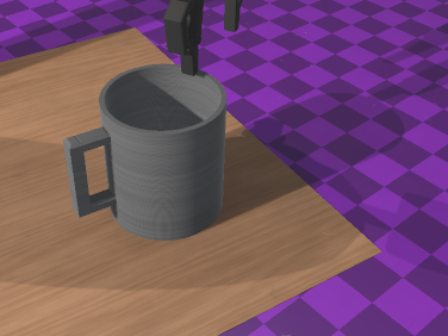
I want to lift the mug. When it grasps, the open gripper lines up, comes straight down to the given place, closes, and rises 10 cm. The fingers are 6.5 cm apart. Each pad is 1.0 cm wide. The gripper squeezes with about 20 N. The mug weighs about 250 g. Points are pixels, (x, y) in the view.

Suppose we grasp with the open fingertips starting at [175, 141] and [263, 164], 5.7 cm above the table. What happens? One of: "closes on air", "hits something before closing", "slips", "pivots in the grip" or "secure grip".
secure grip
